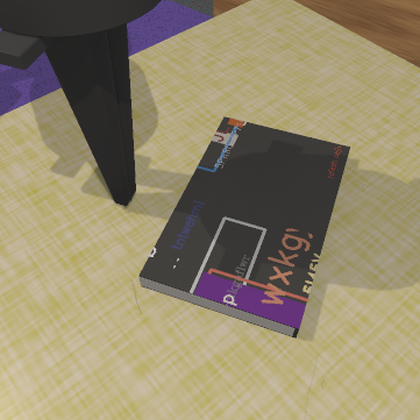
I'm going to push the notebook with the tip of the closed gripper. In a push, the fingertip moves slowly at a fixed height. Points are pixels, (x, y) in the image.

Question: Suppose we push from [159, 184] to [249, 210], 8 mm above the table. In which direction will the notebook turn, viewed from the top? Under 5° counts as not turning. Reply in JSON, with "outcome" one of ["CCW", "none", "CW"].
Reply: {"outcome": "none"}
